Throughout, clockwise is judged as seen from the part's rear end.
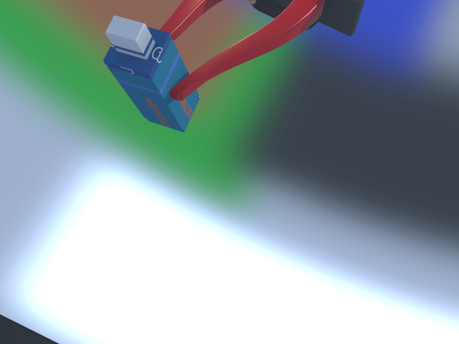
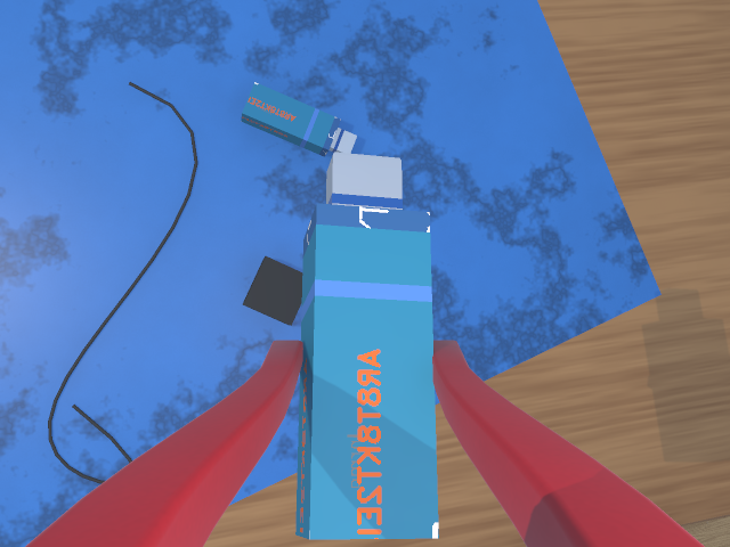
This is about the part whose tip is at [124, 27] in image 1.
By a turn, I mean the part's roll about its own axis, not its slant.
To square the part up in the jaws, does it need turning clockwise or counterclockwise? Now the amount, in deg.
11° counterclockwise

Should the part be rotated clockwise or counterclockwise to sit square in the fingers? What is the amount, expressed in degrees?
11° counterclockwise
